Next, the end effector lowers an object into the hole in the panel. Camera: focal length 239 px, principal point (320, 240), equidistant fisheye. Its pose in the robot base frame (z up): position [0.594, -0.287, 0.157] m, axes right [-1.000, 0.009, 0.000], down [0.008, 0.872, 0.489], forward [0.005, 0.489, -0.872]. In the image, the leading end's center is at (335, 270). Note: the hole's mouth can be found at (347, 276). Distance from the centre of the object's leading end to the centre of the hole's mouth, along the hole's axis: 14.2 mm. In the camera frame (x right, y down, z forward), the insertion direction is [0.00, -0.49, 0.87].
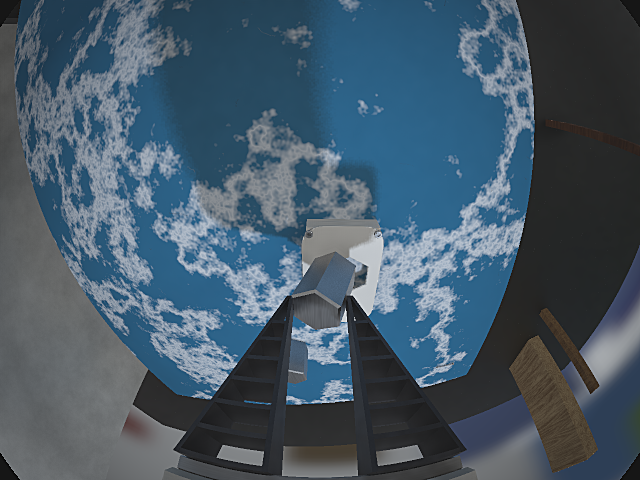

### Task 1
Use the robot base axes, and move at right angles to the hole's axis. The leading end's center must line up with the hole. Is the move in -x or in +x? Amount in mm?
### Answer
-x, 10.7 mm
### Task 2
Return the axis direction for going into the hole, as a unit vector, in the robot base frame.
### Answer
[0.00, 0.00, -1.00]
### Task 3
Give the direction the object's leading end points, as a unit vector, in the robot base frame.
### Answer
[-0.31, 0.02, -0.95]
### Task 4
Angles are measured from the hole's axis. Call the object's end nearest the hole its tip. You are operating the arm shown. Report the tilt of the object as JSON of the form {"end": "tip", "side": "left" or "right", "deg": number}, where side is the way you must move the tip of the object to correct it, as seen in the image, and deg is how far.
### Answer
{"end": "tip", "side": "left", "deg": 18}
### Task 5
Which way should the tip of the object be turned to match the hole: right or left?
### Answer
Left
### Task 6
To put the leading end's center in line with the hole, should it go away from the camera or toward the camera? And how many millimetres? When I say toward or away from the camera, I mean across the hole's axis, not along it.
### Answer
away, 17.3 mm
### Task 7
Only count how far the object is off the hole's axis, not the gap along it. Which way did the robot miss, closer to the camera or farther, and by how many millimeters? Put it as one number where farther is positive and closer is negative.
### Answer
-17.3 mm
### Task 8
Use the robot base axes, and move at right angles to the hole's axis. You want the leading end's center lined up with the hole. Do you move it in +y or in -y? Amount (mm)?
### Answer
+y, 15.9 mm
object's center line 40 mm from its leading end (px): (315, 312)
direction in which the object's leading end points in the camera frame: [0.31, -0.45, 0.83]
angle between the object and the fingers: 18°
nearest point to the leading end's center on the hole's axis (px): (349, 288)
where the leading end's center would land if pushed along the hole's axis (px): (334, 258)
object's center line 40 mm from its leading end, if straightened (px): (339, 315)
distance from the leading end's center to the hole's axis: 19.2 mm
